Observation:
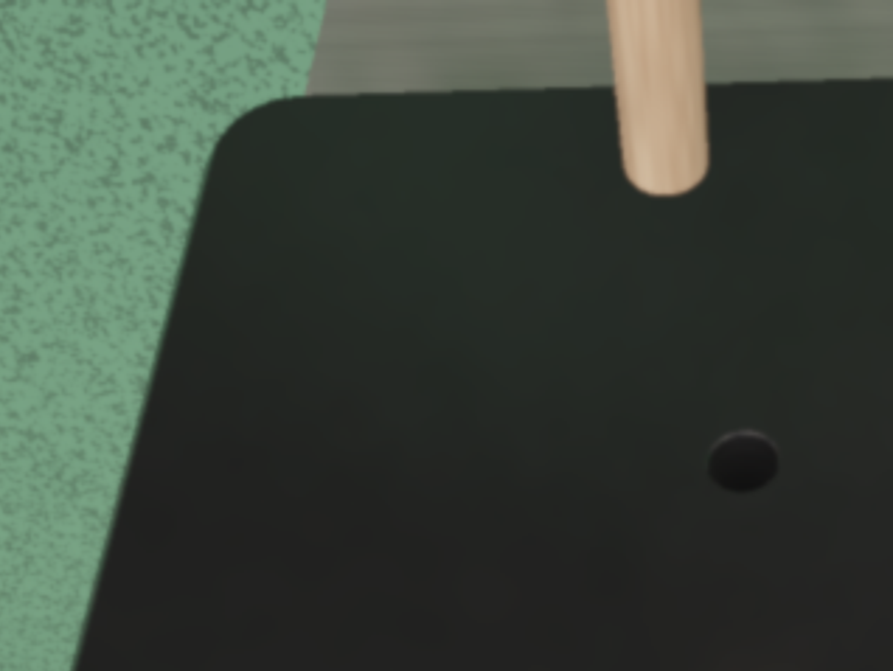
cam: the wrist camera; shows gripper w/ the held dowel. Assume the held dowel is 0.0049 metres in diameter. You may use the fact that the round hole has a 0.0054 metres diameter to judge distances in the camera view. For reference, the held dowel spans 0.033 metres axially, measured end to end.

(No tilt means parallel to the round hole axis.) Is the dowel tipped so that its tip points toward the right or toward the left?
Its tip points toward the left.

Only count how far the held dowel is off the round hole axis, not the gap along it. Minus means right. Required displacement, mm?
-2.1 mm

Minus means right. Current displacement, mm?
2.1 mm

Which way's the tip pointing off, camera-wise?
Away from the camera.

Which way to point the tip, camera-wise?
Toward the camera.

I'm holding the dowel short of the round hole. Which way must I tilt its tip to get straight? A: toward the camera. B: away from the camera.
A

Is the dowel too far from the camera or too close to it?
Too close to the camera, by 1.5 mm.
